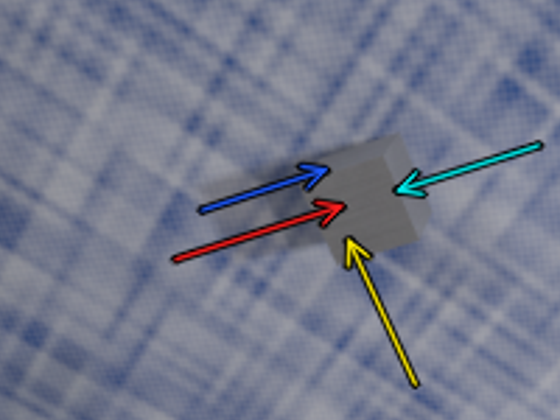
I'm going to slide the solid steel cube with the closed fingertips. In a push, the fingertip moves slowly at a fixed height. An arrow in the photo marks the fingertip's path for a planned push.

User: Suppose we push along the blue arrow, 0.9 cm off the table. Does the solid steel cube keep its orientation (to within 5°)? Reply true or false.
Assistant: false
